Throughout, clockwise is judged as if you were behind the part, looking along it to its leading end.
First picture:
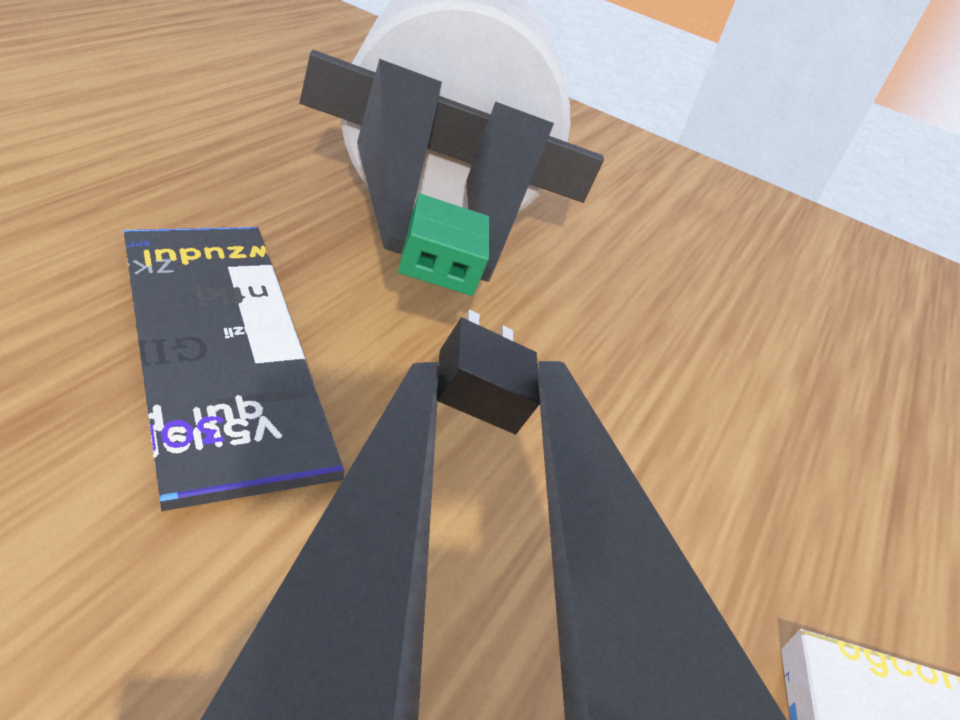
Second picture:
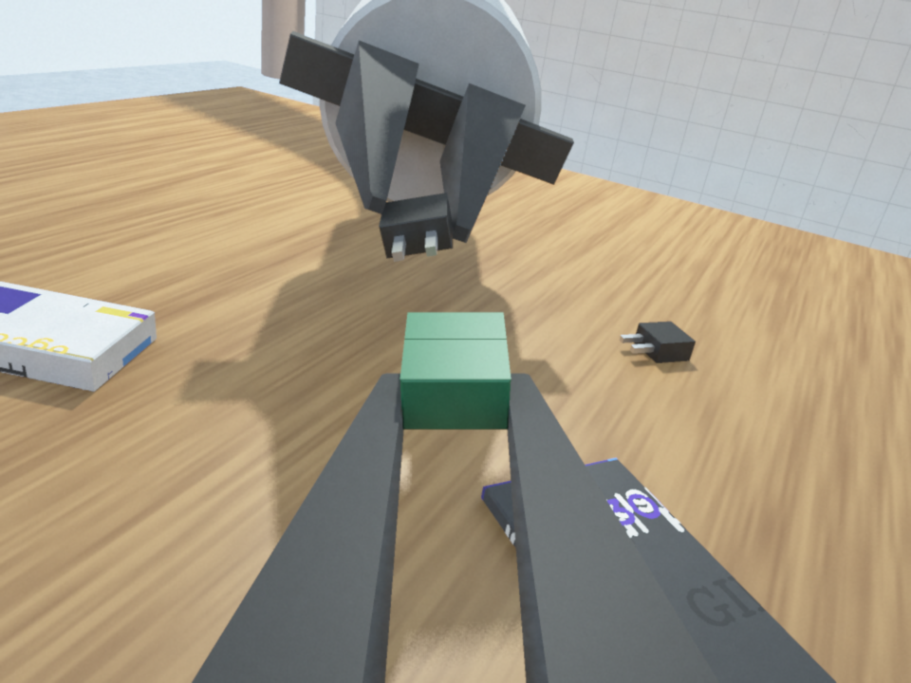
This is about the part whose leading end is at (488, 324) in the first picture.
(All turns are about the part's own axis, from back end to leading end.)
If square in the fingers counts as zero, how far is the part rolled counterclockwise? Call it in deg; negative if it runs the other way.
-30
